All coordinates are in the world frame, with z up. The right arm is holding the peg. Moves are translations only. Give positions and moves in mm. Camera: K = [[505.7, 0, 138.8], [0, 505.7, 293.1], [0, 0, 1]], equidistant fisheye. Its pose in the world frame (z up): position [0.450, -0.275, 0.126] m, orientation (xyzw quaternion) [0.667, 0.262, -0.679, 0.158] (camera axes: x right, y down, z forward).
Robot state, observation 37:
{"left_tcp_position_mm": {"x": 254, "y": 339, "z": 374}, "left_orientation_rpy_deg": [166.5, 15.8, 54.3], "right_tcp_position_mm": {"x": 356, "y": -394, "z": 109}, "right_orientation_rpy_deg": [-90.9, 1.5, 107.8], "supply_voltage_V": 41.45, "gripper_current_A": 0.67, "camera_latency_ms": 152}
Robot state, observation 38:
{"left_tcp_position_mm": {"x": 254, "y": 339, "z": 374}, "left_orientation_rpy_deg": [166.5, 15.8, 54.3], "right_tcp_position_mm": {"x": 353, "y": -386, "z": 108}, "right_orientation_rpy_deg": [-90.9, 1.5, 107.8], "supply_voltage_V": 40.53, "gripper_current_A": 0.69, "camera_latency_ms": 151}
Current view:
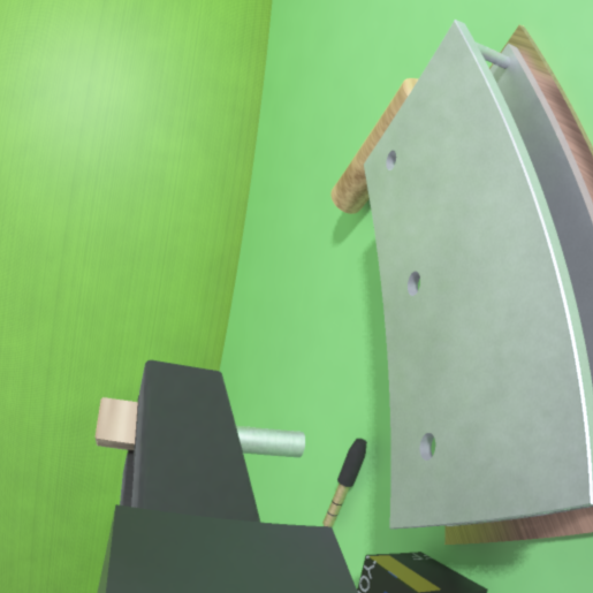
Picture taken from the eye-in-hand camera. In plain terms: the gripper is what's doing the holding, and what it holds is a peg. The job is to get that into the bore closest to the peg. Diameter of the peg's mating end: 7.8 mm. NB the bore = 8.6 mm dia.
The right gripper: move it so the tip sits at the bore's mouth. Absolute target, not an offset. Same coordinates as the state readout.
{"x": 357, "y": -379, "z": 68}
